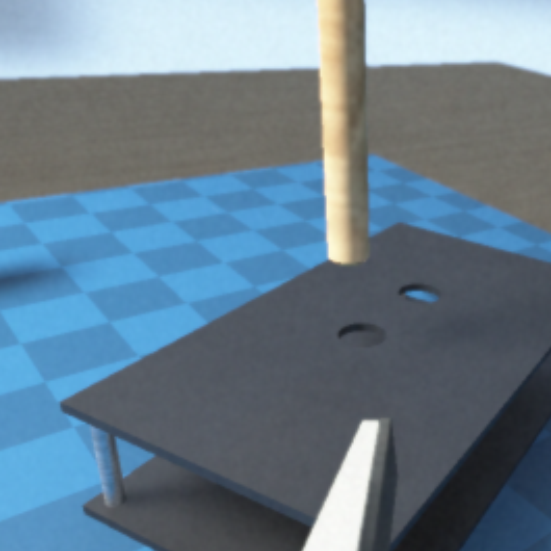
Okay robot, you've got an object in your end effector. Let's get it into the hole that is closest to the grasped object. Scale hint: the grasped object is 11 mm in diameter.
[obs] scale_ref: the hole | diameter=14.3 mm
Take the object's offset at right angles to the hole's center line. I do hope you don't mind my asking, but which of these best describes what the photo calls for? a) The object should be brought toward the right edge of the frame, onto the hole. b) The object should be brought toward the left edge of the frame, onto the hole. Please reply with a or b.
a
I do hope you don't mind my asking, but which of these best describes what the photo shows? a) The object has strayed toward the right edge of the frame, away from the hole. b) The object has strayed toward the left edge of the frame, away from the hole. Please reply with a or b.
b
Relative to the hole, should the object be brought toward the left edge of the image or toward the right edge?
It should be brought toward the right edge.
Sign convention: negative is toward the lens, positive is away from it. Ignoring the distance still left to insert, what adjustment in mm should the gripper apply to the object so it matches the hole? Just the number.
3.2
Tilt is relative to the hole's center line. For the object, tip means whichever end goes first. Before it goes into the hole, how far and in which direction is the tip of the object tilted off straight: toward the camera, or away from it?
3° toward the camera
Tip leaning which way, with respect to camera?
Toward the camera.
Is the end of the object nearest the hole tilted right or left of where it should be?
right
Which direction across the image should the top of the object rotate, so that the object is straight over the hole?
Right
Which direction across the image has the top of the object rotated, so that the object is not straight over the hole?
Left
